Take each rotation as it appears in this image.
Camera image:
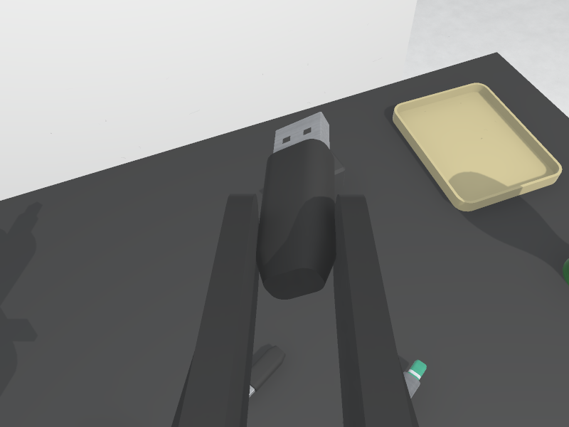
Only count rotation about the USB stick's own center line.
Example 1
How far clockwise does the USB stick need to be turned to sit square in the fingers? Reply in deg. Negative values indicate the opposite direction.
29
